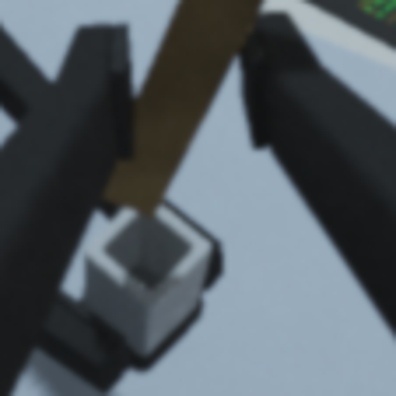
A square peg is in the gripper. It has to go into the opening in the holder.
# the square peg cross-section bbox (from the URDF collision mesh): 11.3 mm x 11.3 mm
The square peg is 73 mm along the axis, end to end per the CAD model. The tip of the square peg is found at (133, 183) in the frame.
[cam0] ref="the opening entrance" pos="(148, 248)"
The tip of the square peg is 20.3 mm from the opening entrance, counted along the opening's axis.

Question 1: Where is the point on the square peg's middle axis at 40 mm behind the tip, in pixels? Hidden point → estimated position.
(201, 39)
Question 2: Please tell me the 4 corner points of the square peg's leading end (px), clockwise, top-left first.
(113, 147), (172, 172), (153, 220), (93, 194)
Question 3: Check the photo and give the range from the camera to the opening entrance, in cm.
23.1 cm
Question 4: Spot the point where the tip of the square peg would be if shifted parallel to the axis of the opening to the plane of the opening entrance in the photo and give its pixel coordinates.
(128, 232)
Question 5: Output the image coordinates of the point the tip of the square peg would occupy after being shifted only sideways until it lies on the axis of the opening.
(154, 200)
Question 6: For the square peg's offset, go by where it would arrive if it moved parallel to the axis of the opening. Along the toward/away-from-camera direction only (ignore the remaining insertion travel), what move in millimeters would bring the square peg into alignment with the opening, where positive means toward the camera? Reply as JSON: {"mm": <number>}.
{"mm": 2.9}
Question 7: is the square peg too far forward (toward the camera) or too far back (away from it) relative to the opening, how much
too far back, 2.9 mm
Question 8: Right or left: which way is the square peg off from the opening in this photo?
It's off to the left.
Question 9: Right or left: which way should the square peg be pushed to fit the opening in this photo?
It should be pushed to the right.
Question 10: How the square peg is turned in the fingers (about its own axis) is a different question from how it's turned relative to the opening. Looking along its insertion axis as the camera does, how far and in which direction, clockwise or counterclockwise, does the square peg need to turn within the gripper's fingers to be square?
It needs to turn 20.1° counterclockwise in the fingers.
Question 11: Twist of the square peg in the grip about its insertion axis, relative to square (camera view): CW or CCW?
CW
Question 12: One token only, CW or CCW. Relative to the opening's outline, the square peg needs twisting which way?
CW
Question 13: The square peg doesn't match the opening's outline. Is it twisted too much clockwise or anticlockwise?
anticlockwise
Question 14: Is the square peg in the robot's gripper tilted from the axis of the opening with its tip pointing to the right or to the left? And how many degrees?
left, 11.5°
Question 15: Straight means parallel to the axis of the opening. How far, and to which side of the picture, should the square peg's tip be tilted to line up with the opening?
11.5° to the right
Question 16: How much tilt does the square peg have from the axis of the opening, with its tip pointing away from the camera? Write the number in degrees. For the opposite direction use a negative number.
-7.8
